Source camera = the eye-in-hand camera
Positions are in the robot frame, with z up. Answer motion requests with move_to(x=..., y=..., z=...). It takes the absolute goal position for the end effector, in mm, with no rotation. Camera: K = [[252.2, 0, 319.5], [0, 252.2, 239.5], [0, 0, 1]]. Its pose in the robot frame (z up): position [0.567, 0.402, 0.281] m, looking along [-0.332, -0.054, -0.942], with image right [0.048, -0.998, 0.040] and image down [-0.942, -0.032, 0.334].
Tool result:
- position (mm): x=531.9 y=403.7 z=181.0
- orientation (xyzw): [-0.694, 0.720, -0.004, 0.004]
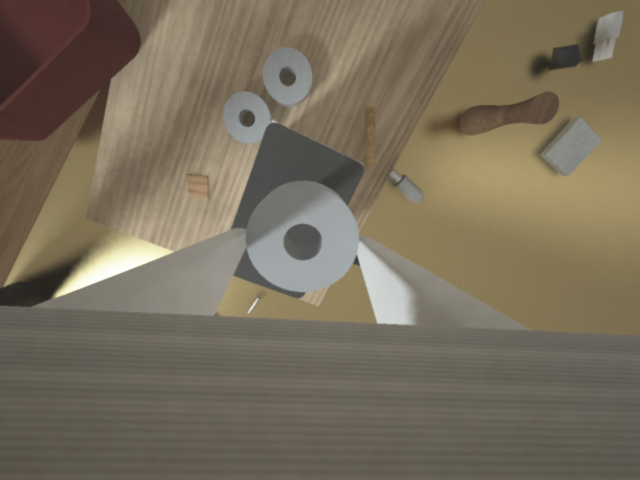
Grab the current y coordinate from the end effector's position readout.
403.7 mm
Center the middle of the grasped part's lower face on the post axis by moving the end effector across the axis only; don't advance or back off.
move_to(x=531.9, y=404.8, z=181.0)
